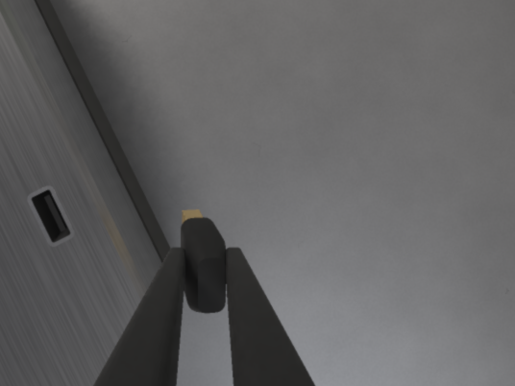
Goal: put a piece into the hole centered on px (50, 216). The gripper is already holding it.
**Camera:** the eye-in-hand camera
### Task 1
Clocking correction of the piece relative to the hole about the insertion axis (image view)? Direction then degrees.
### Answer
CCW 26 deg
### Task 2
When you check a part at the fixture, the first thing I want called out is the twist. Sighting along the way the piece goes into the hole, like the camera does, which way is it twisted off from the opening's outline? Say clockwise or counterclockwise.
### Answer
clockwise
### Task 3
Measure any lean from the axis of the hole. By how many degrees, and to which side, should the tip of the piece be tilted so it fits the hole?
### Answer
4° to the right
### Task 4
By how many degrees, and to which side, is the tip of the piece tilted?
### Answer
4° to the left
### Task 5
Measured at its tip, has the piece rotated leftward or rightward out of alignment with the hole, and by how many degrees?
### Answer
Leftward, 4°
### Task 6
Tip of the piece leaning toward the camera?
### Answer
No
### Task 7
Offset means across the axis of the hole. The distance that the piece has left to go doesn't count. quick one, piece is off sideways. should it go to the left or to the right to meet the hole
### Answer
to the left
